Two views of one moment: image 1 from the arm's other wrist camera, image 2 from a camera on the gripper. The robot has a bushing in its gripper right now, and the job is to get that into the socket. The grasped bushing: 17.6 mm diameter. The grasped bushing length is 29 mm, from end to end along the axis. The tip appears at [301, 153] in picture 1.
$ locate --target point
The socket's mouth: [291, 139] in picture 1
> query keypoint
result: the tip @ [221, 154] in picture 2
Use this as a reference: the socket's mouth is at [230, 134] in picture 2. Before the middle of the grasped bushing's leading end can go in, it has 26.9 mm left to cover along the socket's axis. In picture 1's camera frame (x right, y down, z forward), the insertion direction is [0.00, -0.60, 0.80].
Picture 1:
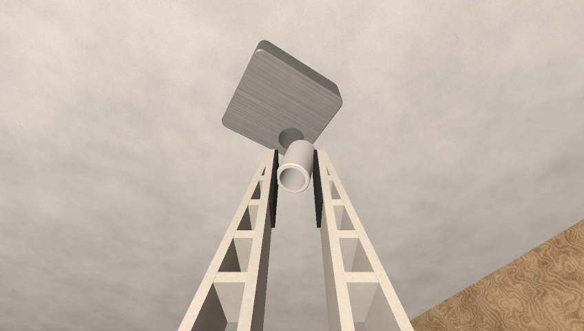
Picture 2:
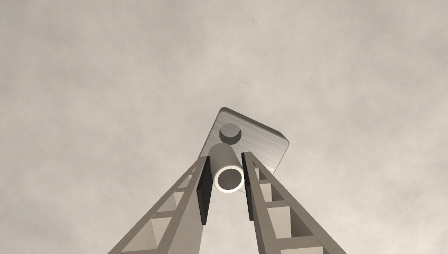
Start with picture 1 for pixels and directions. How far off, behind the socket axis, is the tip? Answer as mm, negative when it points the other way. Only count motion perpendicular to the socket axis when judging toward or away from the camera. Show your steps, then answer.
Picture 1: tip at [301, 153], socket at [291, 139]
Picture 2: tip at [221, 154], socket at [230, 134]
Let g be the gap along the axis, d the offset away from picture 1's camera, and s the offset to the right in picture 1
s ≈ 6.8 mm
In picture 1 it looks 8.2 mm out along the axis: 0.52 g + 0.85 d - 0.03 s = 8.2
In picture 2 it looks 13.8 mm out along the axis: 0.25 g - 0.96 d + 0.11 s = 13.8
Solving: g = 26.9 mm, d = -6.6 mm
Answer: -6.6
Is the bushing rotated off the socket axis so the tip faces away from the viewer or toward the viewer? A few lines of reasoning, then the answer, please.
Tip at [301, 153]
20 mm back along its center line: [295, 170]
If it were straight, that would be at [302, 174]
The difference has a component of 3.8 px toward the viewer
At about 1.47 px/mm, that's 3.8 / 1.47 = 2.6 mm
Its back end leans asin(2.6 / 20) = 7° that way, so its tip points away from the viewer
Answer: Away
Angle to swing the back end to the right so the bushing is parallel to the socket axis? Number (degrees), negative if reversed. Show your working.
Tip at [301, 153]
20 mm back along its center line: [295, 170]
If it were straight, that would be at [302, 174]
The difference has a component of 7.0 px to the left
At about 1.88 px/mm, that's 7.0 / 1.88 = 3.7 mm
Its back end leans asin(3.7 / 20) = 11° that way, so its tip points to the right
Answer: +11
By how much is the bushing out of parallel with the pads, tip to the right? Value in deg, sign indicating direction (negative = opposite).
+11
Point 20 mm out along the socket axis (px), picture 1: [290, 155]
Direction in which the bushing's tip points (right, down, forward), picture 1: [0.19, -0.48, 0.86]
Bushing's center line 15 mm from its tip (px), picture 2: [225, 166]
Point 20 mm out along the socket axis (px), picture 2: [230, 141]
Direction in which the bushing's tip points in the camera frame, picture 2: [-0.18, -0.32, 0.93]
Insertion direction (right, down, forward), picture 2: [0.02, -0.22, 0.98]
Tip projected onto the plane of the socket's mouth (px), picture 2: [222, 142]
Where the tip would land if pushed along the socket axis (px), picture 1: [301, 131]
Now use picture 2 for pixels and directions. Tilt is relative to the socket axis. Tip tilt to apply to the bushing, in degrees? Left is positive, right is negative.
-12°
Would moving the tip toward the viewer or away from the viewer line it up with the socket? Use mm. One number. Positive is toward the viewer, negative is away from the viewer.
+7.6
